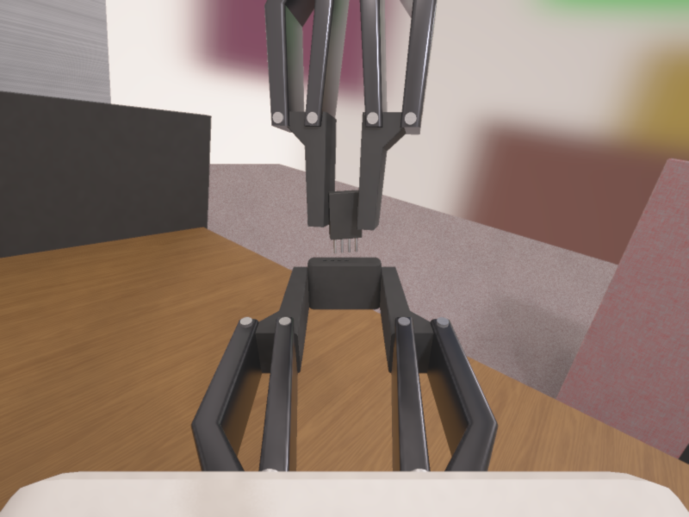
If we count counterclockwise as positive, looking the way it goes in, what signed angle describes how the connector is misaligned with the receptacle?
10.6°
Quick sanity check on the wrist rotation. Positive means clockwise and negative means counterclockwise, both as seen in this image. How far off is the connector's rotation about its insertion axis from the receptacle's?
-10.6°
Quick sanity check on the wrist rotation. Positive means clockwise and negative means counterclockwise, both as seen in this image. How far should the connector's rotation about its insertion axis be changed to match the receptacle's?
10.6°
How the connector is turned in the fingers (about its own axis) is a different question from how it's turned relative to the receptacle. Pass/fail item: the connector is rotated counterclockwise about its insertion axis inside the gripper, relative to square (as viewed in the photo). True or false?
True
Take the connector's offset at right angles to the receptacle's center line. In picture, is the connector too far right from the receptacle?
Yes
